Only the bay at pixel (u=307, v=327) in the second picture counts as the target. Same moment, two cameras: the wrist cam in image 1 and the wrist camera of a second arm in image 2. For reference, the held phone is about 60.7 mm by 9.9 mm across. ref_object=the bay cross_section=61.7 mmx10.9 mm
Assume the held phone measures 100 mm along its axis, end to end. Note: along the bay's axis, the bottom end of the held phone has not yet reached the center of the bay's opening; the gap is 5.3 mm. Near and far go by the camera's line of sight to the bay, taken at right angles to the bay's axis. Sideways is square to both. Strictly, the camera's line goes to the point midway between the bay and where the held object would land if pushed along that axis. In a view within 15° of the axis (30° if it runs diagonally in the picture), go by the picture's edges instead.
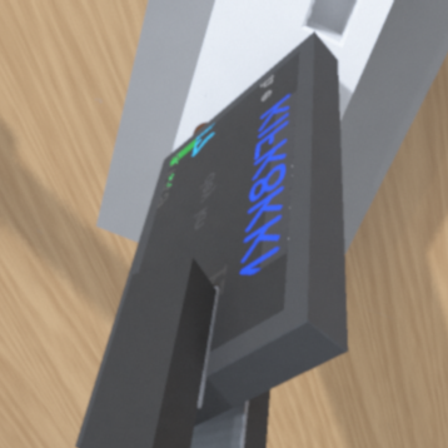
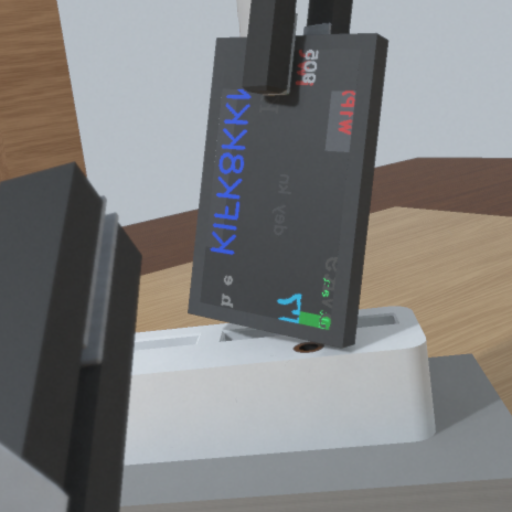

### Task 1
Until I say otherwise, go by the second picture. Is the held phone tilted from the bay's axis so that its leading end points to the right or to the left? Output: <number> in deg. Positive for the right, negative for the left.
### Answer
-14

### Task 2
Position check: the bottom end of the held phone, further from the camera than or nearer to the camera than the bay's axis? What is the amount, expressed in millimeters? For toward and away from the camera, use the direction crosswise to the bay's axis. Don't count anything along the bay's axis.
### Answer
11.9 mm nearer

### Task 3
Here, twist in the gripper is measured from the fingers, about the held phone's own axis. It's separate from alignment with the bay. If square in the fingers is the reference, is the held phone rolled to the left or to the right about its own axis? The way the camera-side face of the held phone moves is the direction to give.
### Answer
right

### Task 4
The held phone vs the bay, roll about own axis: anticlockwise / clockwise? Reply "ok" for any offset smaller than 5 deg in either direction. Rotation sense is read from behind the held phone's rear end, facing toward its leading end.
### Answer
clockwise

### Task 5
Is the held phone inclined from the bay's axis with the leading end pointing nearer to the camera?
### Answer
yes
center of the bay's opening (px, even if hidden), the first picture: (271,165)
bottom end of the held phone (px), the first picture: (245,112)
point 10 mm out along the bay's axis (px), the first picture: (267,176)
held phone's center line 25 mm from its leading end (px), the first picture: (236,162)
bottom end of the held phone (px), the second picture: (266,328)
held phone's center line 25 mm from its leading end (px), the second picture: (274,256)
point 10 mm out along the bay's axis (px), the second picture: (304,300)
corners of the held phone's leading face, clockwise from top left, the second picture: (187,313), (203,311), (354,345), (342,348)
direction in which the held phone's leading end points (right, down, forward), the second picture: [-0.10, 0.99, 0.03]
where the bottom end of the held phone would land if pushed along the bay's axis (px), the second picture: (268,343)
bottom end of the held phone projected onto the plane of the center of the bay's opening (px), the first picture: (248,108)

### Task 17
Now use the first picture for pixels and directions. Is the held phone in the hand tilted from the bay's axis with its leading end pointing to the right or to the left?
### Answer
left
